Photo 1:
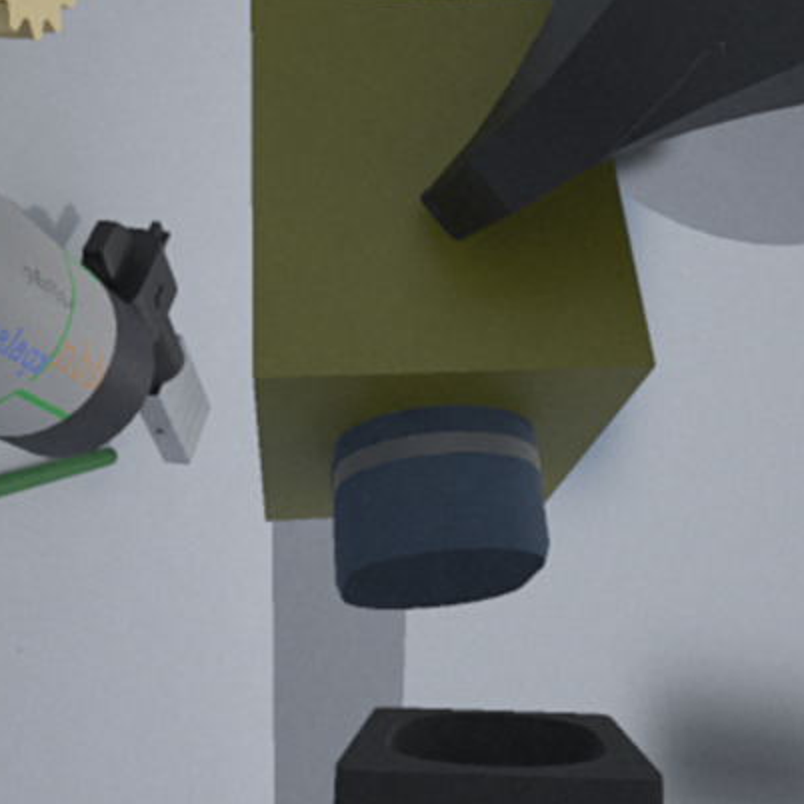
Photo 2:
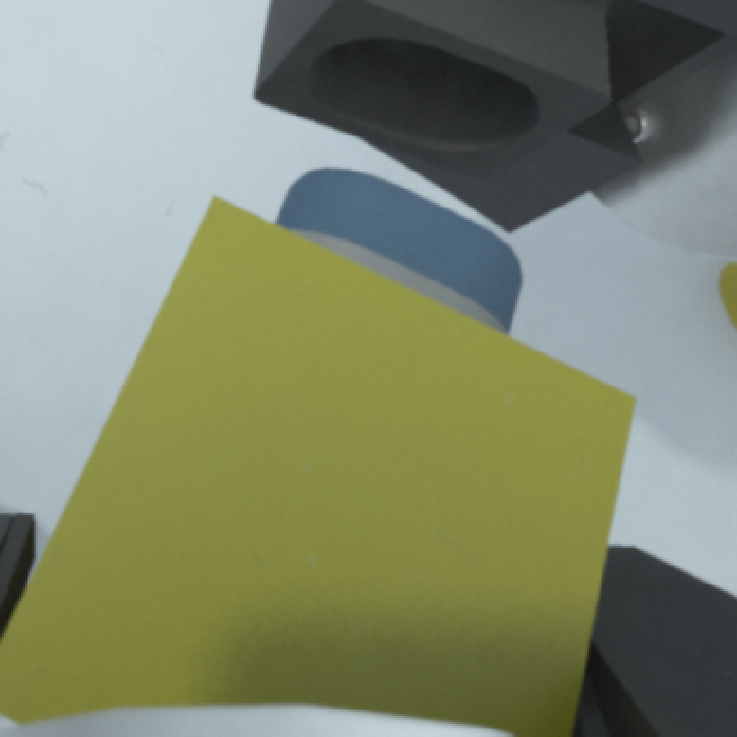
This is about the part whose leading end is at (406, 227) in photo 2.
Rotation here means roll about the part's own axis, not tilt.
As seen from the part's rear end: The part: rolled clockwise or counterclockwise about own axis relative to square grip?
clockwise
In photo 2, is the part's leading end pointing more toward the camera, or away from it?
away
